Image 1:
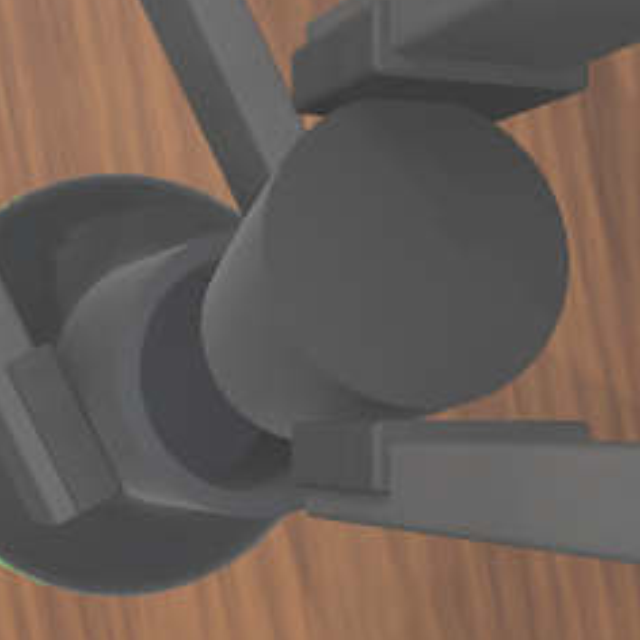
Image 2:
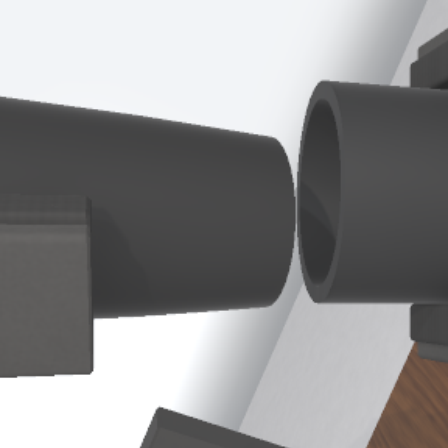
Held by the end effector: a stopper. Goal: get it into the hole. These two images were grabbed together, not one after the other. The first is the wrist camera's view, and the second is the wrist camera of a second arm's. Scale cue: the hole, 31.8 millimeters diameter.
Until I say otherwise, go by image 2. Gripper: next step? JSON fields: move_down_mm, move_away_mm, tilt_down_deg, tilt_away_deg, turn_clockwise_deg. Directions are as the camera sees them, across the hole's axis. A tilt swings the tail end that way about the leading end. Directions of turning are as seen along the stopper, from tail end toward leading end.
{"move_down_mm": -5.2, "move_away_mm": 3.2, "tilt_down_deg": 1, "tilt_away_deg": 9, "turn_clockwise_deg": 0}

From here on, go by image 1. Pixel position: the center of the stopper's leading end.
[311, 331]

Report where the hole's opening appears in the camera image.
[259, 371]

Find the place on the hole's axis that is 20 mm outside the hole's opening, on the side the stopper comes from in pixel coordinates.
[312, 367]

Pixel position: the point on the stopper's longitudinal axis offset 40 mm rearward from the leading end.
[414, 252]

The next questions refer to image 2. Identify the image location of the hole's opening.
[318, 192]

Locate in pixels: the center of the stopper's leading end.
[265, 222]

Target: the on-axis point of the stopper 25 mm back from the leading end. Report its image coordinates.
[108, 215]

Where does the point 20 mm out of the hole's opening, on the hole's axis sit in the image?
[198, 188]

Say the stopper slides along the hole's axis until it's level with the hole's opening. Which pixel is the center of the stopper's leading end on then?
[321, 223]

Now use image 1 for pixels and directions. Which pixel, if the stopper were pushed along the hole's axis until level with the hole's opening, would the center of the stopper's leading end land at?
[286, 334]

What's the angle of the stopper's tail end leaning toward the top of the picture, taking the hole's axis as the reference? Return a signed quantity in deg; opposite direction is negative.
9

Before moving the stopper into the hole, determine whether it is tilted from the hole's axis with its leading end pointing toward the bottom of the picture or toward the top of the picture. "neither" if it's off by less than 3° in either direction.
Down
